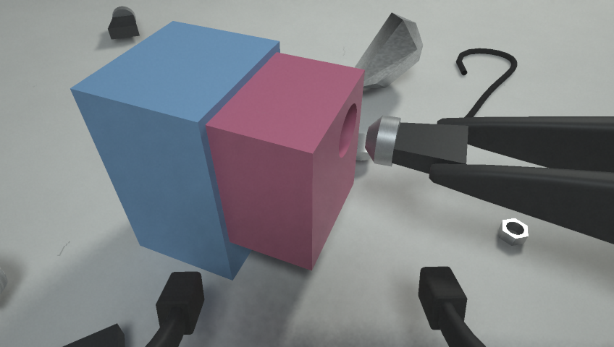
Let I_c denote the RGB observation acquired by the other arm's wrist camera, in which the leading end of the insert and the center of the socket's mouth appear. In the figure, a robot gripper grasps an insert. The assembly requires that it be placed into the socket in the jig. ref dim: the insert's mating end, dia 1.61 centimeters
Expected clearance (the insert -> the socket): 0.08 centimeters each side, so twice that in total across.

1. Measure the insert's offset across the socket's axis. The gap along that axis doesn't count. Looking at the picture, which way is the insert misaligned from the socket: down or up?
Down

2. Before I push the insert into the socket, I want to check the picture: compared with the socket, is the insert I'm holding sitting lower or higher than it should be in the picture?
lower

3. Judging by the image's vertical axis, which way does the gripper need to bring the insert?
Up

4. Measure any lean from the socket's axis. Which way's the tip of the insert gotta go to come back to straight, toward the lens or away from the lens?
Away

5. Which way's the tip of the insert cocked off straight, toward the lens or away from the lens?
Toward

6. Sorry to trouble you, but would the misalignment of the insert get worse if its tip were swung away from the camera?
No

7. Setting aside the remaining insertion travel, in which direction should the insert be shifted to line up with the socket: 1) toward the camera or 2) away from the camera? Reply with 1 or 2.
1

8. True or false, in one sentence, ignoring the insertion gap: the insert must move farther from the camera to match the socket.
False, it must not move farther from the camera.

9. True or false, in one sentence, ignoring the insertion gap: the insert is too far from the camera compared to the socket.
True, it is too far from the camera.

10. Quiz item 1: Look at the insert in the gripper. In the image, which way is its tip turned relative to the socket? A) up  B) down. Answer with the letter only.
B

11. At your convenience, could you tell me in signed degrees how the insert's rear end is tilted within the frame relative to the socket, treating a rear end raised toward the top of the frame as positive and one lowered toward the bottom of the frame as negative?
+4°

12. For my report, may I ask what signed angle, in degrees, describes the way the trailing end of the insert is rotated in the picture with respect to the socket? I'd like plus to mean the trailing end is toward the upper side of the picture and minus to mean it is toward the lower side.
+4°
